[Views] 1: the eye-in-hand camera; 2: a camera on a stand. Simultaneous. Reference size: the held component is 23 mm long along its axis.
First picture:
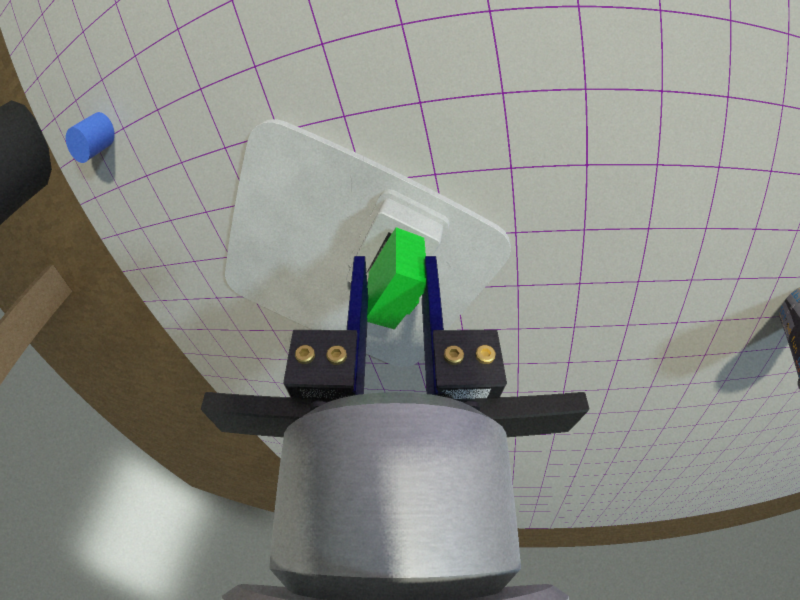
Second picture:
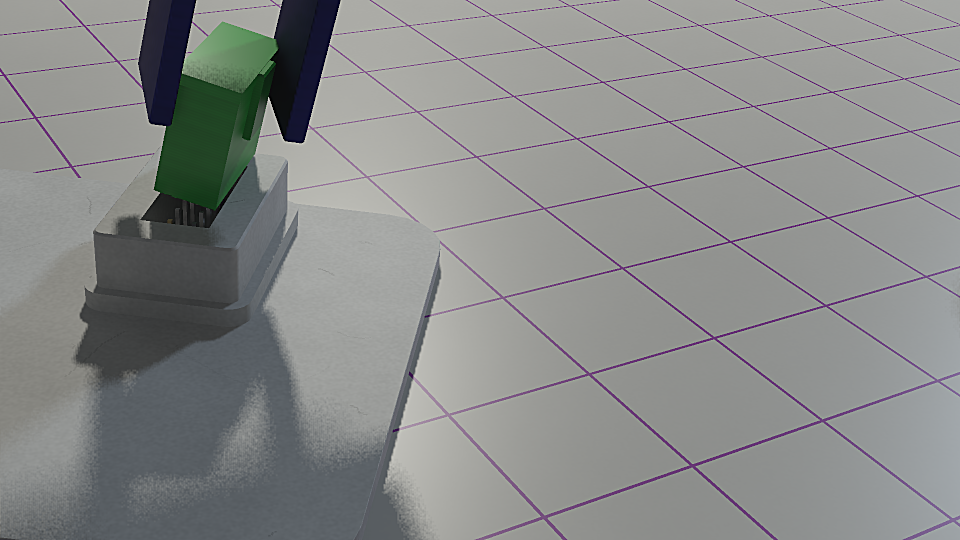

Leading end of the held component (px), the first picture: (395, 255)
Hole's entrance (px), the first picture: (389, 262)
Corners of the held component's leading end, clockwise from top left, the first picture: (395, 226), (424, 237), (394, 280), (368, 271)
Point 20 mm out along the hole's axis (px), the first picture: (377, 299)
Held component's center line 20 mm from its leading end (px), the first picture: (395, 297)
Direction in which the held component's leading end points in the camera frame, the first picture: [0.00, -0.76, 0.66]
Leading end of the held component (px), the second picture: (206, 172)
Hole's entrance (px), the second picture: (196, 191)
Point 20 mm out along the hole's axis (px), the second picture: (193, 83)
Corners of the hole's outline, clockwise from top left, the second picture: (185, 159), (248, 166), (209, 228), (140, 220)
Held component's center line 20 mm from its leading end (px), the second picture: (228, 70)
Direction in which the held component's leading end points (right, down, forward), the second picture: [-0.29, 0.82, 0.49]
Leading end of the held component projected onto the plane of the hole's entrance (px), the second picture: (206, 179)
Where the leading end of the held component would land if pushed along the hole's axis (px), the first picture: (396, 252)

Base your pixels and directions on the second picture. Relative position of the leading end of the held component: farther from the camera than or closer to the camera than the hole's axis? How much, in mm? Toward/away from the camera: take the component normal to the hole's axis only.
Farther, 5.1 mm

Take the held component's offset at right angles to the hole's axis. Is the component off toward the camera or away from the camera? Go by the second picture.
away from the camera

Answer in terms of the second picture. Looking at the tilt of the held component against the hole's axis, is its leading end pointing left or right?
Left

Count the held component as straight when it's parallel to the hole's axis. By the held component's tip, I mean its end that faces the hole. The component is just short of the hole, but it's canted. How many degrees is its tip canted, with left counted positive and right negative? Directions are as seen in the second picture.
+12°

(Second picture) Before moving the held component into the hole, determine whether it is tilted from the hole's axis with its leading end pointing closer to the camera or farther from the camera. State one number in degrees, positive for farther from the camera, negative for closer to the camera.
4

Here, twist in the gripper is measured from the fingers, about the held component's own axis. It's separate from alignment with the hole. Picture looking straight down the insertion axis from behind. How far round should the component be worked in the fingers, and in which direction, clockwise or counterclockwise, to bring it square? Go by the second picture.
25° counterclockwise

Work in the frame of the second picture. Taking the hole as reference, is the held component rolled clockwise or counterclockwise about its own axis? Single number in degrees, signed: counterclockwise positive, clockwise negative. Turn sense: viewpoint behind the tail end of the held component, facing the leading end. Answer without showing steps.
-1
